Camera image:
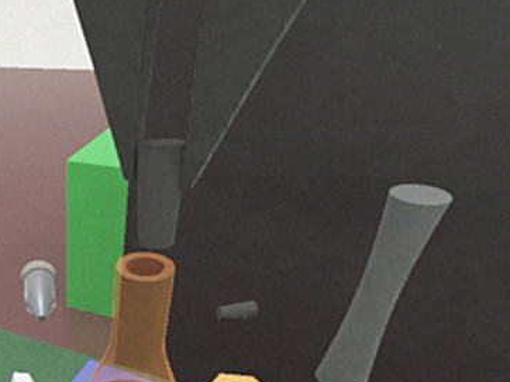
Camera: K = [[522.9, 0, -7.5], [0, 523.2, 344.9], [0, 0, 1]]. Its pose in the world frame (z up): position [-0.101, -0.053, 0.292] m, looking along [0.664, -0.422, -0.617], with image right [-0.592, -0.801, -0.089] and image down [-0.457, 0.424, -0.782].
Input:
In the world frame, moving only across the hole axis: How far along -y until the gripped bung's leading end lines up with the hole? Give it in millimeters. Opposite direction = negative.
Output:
+9.0

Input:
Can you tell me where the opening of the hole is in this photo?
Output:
(145, 266)

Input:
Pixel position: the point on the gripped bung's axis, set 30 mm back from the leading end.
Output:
(161, 147)

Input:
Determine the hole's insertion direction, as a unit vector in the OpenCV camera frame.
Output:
[0.09, 0.78, 0.62]

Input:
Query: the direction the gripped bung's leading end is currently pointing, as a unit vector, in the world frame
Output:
[-0.11, 0.07, -0.99]

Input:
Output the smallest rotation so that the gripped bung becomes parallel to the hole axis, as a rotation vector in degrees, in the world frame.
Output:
[-4, -6, 0]

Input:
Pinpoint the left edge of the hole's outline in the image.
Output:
(125, 265)

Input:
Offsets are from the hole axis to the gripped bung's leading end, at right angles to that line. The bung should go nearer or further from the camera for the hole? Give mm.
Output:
Further, 13.5 mm.

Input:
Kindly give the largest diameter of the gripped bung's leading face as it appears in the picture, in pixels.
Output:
35 px

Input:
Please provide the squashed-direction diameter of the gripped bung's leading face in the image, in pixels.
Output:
12 px

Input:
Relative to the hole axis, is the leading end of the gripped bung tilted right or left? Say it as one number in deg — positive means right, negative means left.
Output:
+2.8

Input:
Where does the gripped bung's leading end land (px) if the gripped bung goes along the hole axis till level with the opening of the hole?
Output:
(151, 286)

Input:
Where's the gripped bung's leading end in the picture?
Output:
(156, 242)

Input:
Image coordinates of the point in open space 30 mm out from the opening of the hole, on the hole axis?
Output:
(153, 187)

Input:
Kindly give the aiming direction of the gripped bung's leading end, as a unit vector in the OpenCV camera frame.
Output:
[0.10, 0.86, 0.51]

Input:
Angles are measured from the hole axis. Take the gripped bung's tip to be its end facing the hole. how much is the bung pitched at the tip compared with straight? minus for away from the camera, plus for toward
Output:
+7.0°

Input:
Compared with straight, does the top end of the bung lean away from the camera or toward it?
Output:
away

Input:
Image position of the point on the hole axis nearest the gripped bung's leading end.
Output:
(149, 224)

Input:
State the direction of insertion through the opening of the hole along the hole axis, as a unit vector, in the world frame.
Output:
[0.00, 0.00, -1.00]

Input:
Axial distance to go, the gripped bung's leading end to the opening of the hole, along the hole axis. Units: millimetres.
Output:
16.8 mm

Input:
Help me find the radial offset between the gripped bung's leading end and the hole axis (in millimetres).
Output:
13.7 mm
